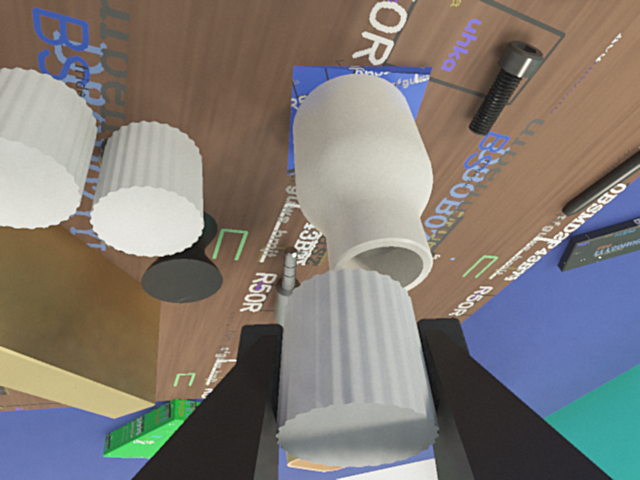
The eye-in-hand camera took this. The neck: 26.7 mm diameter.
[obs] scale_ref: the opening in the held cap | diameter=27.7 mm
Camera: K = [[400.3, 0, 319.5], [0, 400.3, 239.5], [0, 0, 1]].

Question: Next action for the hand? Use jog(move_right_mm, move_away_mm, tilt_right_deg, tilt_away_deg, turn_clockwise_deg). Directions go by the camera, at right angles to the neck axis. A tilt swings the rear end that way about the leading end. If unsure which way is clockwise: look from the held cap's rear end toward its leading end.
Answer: jog(10.1, -1.3, 2, 8, 0)
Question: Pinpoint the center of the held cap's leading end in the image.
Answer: (347, 311)
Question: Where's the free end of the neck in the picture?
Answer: (381, 272)
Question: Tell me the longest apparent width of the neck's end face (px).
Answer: 99 px
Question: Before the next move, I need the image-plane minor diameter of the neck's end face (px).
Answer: 55 px
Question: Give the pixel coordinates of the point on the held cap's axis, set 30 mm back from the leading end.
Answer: (356, 435)
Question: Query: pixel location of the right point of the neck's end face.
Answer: (430, 264)
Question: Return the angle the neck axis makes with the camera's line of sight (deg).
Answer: 56°
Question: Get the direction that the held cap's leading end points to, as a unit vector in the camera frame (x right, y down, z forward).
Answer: [-0.01, -0.68, 0.73]
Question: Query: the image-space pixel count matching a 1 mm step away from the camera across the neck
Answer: 2.1
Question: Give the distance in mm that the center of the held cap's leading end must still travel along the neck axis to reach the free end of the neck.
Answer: 9.0 mm
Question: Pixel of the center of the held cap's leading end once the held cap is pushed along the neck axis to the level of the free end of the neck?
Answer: (343, 281)
